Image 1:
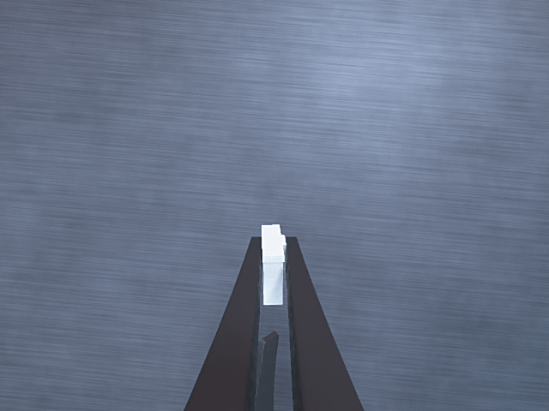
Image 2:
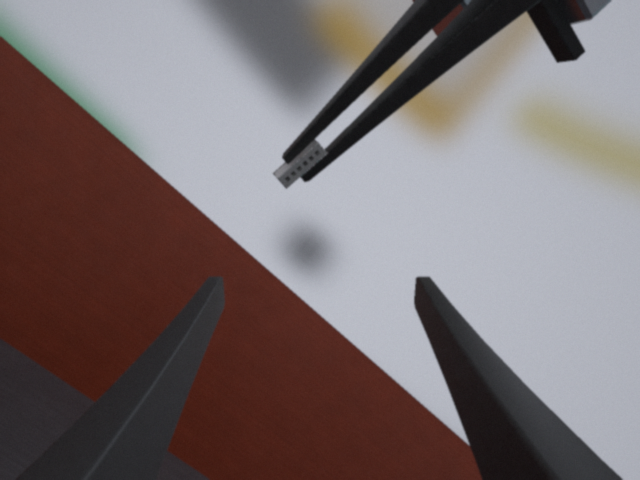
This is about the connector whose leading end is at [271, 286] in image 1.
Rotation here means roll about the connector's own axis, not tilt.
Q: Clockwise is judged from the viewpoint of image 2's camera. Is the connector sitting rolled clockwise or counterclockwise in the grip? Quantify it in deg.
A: 3° clockwise
